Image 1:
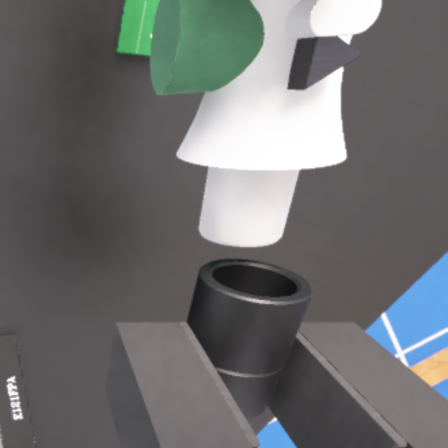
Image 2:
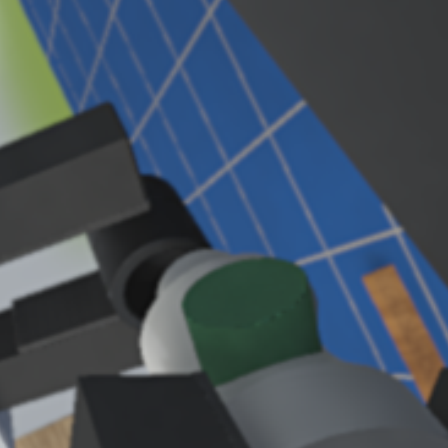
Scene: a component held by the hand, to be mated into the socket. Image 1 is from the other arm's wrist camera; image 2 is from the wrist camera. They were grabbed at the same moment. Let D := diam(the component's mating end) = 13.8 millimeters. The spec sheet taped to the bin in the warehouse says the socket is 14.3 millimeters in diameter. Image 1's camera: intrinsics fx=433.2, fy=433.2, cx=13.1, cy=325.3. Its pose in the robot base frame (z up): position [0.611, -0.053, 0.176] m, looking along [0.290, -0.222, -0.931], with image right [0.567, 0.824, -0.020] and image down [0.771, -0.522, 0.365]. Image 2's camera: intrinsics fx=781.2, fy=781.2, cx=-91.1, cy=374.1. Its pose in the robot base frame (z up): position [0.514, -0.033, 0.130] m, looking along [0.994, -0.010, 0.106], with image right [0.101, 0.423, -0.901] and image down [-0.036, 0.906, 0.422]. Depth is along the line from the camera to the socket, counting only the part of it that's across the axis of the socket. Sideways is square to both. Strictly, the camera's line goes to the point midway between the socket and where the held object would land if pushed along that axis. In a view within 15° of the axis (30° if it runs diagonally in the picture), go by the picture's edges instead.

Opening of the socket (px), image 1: (254, 277)
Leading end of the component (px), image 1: (238, 234)
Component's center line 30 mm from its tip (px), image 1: (279, 40)
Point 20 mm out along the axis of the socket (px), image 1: (290, 164)
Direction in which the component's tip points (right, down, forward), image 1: [0.06, 0.86, 0.51]
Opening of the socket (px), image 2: (167, 288)
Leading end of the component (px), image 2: (200, 287)
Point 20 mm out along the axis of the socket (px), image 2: (202, 357)
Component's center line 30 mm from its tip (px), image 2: (268, 396)
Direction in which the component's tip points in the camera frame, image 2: [0.02, -0.56, 0.83]
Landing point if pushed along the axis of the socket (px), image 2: (188, 265)
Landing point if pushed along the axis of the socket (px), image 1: (228, 268)
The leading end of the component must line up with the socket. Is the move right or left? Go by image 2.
Left
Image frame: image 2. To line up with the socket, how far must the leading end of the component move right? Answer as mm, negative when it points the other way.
-5
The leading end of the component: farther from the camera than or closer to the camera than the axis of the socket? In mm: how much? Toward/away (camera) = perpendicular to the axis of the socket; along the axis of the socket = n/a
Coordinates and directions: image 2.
Closer, 2 mm
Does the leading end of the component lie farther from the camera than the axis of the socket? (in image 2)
No
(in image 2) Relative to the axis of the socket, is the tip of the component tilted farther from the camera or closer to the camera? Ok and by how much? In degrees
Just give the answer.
Farther, 3.4 deg
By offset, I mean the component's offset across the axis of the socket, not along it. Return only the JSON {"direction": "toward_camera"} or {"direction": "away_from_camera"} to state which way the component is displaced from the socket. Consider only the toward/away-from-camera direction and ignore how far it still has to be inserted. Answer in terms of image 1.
{"direction": "away_from_camera"}
